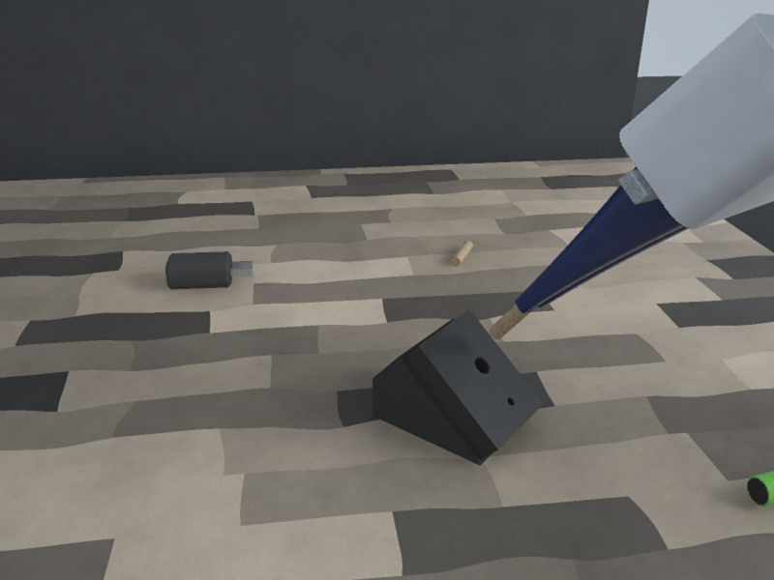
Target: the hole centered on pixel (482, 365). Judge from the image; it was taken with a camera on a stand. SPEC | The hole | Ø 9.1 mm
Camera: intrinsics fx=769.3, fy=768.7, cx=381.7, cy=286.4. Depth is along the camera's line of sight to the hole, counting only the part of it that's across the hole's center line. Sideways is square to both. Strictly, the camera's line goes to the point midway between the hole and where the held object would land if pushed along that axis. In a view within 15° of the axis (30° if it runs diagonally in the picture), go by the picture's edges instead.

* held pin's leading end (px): [495, 333]
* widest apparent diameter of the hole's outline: 17 px
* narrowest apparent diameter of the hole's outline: 11 px
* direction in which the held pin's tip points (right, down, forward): [-0.46, 0.55, 0.70]
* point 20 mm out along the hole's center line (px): [505, 348]
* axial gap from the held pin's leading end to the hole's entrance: 0.016 m
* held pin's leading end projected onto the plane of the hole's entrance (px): [476, 347]
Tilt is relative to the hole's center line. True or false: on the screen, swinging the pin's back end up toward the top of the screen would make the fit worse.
True
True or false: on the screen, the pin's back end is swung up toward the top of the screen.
True
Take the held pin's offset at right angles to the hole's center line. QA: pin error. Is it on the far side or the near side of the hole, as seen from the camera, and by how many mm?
Far side, 5 mm
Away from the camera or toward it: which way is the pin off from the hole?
away
